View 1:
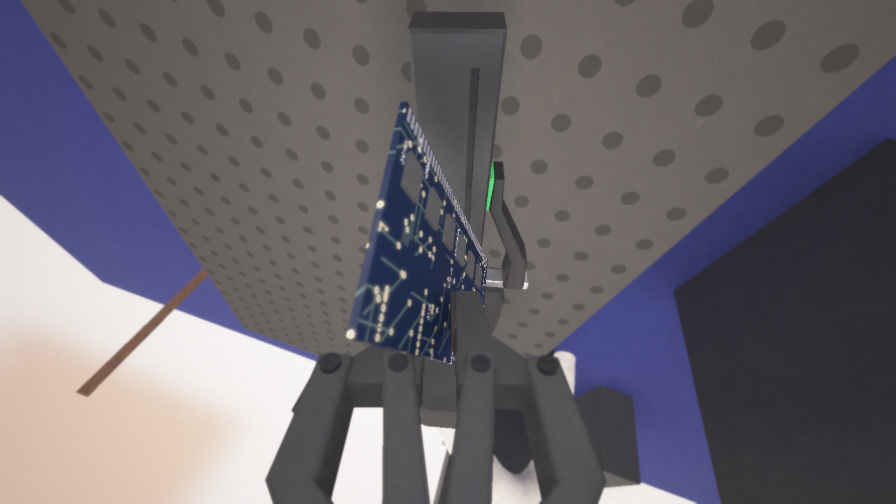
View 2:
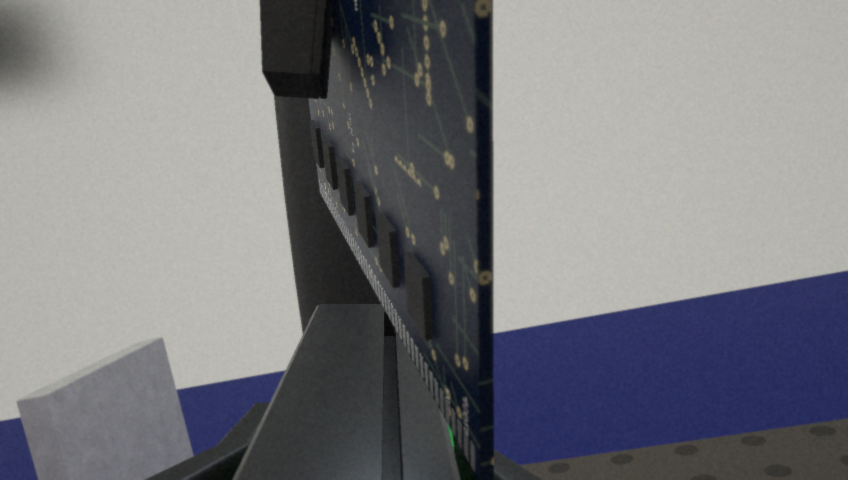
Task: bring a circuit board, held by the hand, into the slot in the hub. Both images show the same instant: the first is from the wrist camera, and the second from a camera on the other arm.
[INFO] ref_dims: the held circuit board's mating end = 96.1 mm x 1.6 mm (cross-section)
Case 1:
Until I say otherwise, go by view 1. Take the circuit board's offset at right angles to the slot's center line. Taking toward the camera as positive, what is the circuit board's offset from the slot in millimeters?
7.8 mm

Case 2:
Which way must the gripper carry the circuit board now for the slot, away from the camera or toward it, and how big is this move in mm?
Away from the camera, 7.8 mm.

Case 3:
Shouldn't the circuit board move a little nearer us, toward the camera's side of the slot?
No

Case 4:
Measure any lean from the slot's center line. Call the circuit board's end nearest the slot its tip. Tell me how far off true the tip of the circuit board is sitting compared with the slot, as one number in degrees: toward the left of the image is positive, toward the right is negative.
-4°

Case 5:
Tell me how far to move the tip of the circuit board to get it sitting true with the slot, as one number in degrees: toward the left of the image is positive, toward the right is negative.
4°

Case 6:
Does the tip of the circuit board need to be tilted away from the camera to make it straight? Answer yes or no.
yes

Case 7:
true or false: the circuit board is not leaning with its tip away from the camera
true

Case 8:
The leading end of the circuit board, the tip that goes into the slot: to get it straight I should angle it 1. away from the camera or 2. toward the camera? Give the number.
1

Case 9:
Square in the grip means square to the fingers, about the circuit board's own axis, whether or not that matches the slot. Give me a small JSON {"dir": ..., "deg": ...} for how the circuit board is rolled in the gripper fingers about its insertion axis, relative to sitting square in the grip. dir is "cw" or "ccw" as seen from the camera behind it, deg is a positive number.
{"dir": "ccw", "deg": 18}

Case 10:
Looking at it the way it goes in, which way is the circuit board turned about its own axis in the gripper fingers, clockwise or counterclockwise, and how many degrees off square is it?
18° counterclockwise

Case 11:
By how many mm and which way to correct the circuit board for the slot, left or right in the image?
2.5 mm right

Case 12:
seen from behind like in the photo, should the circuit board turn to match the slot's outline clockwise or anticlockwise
clockwise

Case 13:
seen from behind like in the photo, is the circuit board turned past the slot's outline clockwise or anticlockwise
anticlockwise
